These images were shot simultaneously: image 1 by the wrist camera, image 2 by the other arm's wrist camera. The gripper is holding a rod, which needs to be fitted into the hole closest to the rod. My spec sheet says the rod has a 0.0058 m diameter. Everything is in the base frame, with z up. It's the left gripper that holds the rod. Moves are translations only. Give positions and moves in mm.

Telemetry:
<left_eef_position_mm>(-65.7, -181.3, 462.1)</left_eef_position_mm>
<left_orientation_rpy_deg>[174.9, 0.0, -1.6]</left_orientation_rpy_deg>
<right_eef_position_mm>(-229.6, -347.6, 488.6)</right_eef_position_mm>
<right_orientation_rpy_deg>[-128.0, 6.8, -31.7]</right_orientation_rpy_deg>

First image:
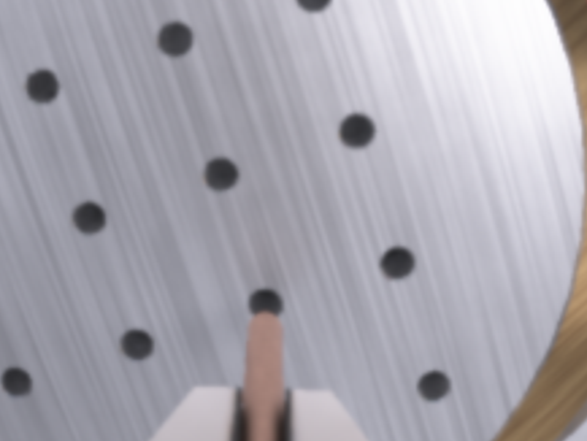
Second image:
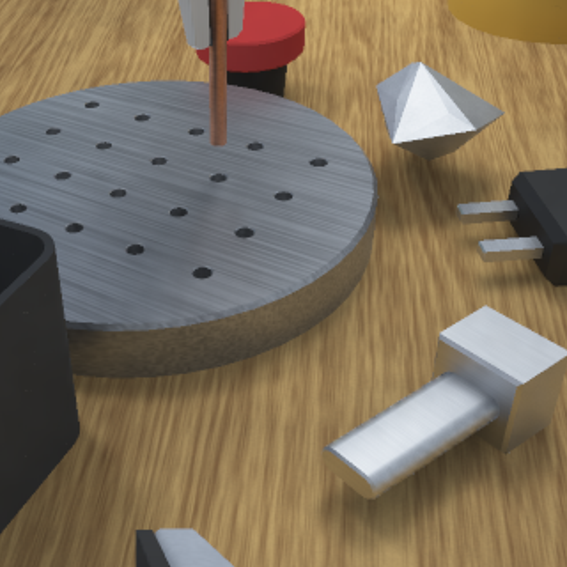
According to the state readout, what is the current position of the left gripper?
(-65.7, -181.3, 462.1)
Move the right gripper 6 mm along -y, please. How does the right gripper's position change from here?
(0.0, -6.0, 0.0)
